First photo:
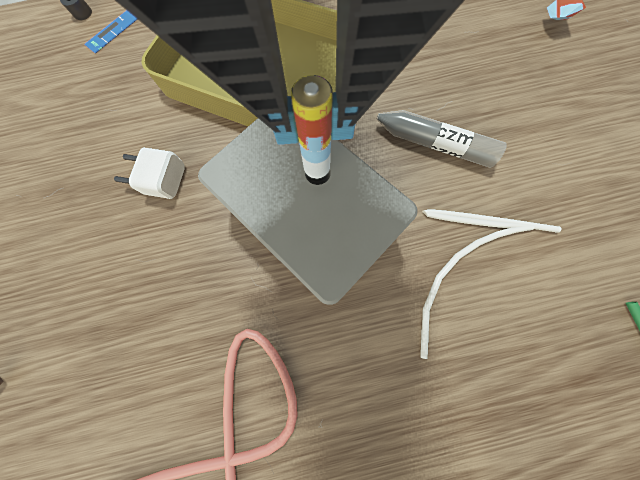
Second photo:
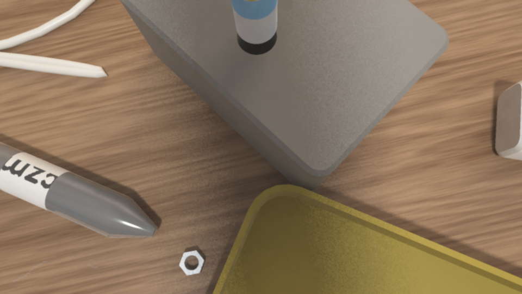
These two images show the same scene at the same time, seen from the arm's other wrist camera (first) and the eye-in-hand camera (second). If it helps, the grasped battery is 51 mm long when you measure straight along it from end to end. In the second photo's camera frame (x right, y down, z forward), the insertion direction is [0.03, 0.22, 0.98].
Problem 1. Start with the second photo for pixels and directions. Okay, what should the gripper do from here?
It's lined up and straight, so push it straight in.
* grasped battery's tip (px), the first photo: (316, 166)
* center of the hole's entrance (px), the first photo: (317, 172)
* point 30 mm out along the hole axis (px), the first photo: (315, 140)
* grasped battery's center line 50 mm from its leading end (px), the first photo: (311, 91)
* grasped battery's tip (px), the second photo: (256, 25)
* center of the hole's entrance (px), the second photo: (256, 36)
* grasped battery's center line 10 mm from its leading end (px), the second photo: (255, 9)
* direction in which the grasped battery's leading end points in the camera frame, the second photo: [0.03, 0.22, 0.97]
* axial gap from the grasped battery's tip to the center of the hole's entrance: 7.3 mm
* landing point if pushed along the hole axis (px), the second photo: (257, 36)
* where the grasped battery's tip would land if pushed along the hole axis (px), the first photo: (317, 173)
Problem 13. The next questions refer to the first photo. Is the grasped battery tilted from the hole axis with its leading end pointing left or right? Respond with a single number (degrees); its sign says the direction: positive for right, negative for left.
0
